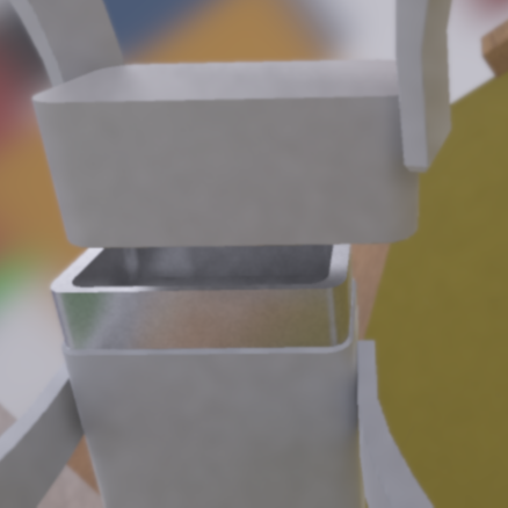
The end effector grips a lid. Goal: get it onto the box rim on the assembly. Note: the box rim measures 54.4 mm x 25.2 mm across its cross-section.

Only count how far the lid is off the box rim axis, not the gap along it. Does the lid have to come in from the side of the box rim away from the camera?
No
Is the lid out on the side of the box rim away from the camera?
No
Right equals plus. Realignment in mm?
-8.9 mm
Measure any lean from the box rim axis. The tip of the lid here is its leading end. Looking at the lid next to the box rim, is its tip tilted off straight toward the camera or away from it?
Its tip is tilted off away from the camera.
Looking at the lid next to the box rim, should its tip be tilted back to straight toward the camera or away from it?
Its tip should be tilted back toward the camera.
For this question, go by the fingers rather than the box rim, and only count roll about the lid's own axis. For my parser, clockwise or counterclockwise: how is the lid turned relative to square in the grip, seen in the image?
counterclockwise
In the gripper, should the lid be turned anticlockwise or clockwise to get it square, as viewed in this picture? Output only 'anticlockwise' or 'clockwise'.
clockwise
